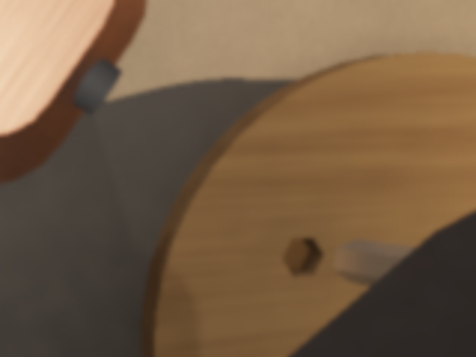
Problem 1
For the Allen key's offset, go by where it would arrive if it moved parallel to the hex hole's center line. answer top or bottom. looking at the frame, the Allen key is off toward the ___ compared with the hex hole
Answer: top
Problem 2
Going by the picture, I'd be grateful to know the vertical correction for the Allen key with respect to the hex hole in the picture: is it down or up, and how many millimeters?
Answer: Down, 1.6 mm
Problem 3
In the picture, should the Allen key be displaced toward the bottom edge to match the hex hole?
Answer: Yes
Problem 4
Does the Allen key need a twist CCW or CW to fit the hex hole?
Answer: It needs an 18.7° twist CW.
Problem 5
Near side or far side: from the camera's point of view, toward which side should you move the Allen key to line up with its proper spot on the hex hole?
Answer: Near side
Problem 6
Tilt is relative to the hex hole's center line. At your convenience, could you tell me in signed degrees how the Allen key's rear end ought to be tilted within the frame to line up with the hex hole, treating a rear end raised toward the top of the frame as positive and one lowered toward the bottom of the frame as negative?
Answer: -2.9°
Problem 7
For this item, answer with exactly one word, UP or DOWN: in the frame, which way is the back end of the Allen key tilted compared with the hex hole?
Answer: UP
